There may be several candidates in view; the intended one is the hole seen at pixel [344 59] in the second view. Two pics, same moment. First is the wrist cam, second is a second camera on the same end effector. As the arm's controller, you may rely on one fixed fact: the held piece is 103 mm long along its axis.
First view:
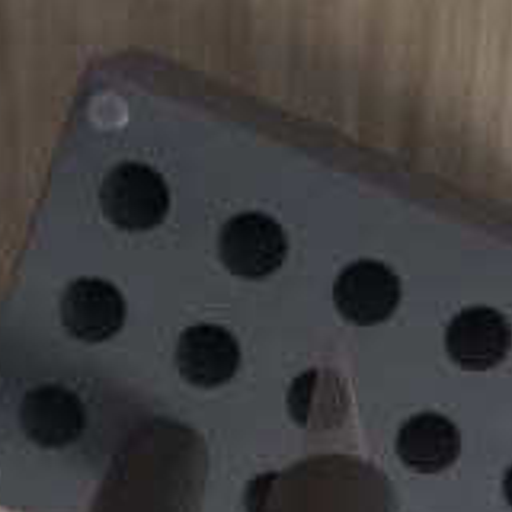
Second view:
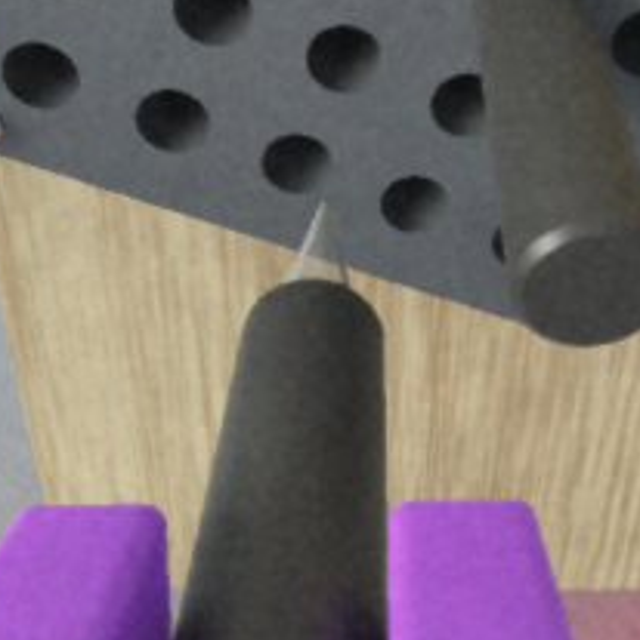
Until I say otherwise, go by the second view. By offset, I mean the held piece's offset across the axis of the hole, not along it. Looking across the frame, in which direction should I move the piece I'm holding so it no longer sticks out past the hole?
To the right.

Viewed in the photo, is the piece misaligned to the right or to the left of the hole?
Left

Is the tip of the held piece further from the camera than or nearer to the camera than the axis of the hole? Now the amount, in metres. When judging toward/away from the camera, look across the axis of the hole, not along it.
Further, 0.015 m

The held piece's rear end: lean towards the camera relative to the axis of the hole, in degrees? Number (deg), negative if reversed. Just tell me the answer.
13
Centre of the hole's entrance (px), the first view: (319, 399)
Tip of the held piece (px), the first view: (334, 339)
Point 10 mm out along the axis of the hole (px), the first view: (318, 421)
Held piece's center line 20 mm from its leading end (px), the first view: (333, 415)
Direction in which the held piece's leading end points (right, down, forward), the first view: [-0.01, -0.51, 0.86]
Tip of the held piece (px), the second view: (327, 207)
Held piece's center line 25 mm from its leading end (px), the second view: (319, 285)
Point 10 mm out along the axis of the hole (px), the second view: (342, 95)
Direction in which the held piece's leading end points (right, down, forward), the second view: [-0.04, -0.41, 0.91]
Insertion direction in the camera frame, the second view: [-0.03, -0.61, 0.79]
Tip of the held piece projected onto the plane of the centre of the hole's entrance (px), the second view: (331, 147)
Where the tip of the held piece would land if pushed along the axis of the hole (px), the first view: (333, 311)
